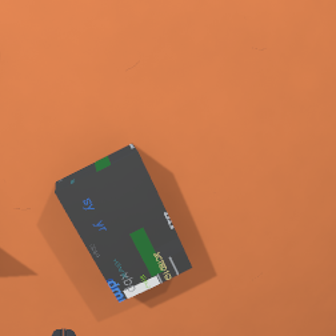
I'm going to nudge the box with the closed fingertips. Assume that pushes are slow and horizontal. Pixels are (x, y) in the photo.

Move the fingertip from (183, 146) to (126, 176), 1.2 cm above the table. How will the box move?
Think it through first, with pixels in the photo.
In the photo, it goes mostly left.
The center of mass is at (126, 226).
The push's line passes above the center of mass.
Pushing left, above the center of mass, turns it counterclockwise.
Answer: It slides, and turns counterclockwise by about 15° (seen from above).
